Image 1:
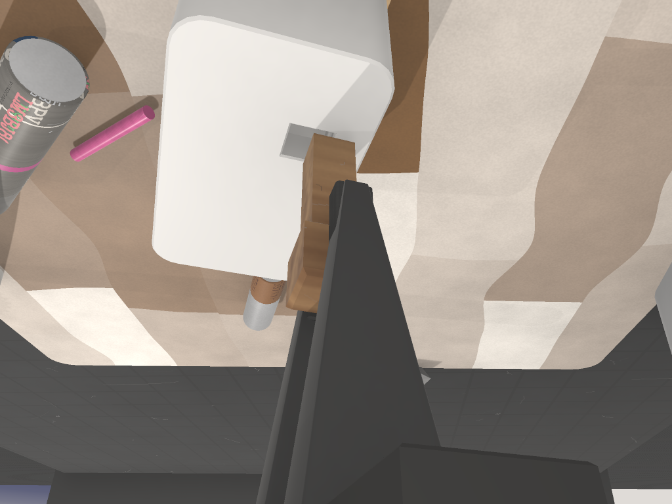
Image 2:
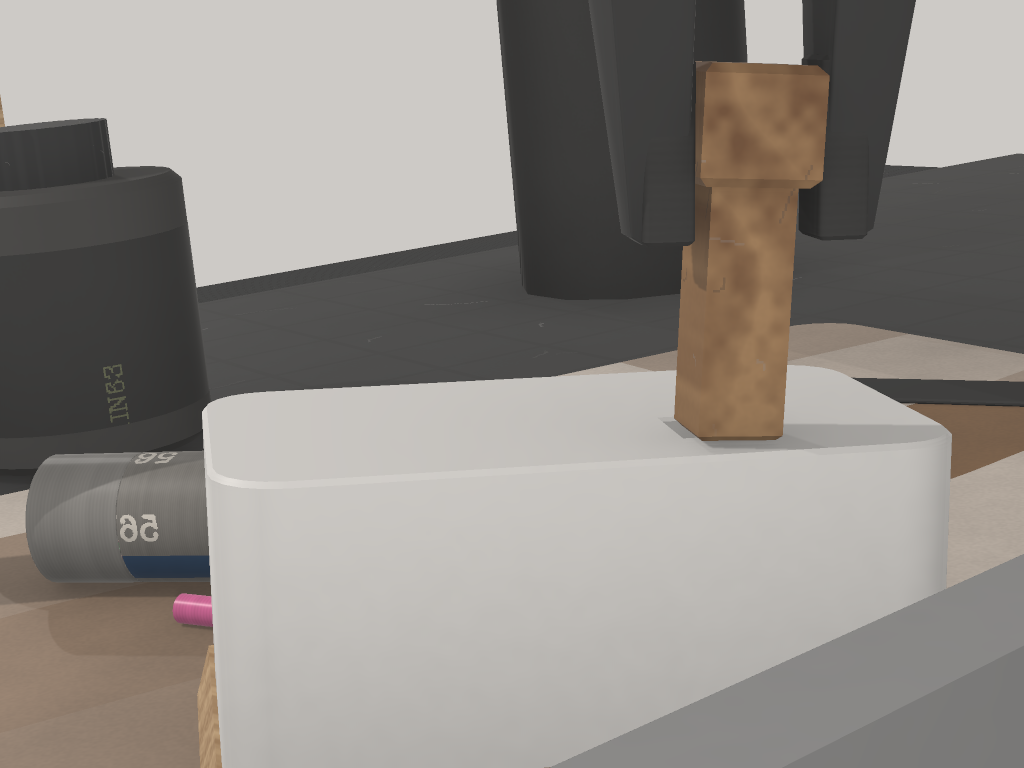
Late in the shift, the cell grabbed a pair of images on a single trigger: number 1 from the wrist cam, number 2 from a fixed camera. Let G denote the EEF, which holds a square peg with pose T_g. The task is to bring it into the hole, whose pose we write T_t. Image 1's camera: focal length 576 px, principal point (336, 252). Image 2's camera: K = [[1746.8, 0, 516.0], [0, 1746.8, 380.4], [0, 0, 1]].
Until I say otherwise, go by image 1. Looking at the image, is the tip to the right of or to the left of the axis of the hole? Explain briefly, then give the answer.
Tip at (328, 151), hole at (307, 145)
Gap along the axis ≈ 0.4 mm
Pushed straight in, it lands at (328, 150)
Its miss has a component of 21.5 px to the right
Scale that way ≈ 4.27 px/mm
Offset = 21.5 / 4.27 = 5.0 mm
Answer: right

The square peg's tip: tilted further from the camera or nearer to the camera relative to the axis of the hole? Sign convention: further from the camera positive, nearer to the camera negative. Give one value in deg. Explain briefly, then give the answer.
Tip at (328, 151)
20 mm back along its center line: (328, 214)
If it were straight, that would be at (327, 217)
The difference has a component of 2.9 px nearer to the camera
At about 2.98 px/mm, that's 2.9 / 2.98 = 1.0 mm
Its rear end leans asin(1.0 / 20) = 3° that way, so its tip points further from the camera
Answer: 3

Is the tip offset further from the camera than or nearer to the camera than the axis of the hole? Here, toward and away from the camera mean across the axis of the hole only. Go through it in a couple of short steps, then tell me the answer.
Image 1: tip at (328, 151), hole at (307, 145)
Image 2: tip at (727, 432), hole at (714, 425)
Let g be the gap along the axis, d the offset away from image 1's camera, and s the offset to the right in image 1
s ≈ 5.0 mm
In image 1 it looks 1.2 mm out along the axis: 0.69 g + 0.72 d - 0.02 s = 1.2
In image 2 it looks -0.8 mm out along the axis: 0.97 g - 0.12 d - 0.19 s = -0.8
Solving: g = 0.3 mm, d = 1.5 mm
Answer: further

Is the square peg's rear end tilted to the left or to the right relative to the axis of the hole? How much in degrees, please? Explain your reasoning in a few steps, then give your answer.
Tip at (328, 151)
20 mm back along its center line: (328, 214)
If it were straight, that would be at (327, 217)
The difference has a component of 0.7 px to the right
At about 4.67 px/mm, that's 0.7 / 4.67 = 0.1 mm
Its rear end leans asin(0.1 / 20) = 0° that way
Answer: 0 degrees
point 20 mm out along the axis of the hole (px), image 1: (304, 210)
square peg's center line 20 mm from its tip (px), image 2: (737, 257)
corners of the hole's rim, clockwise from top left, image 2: (661, 418), (742, 413), (770, 432), (685, 437)
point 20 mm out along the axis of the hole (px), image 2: (716, 255)
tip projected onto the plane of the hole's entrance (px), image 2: (727, 435)
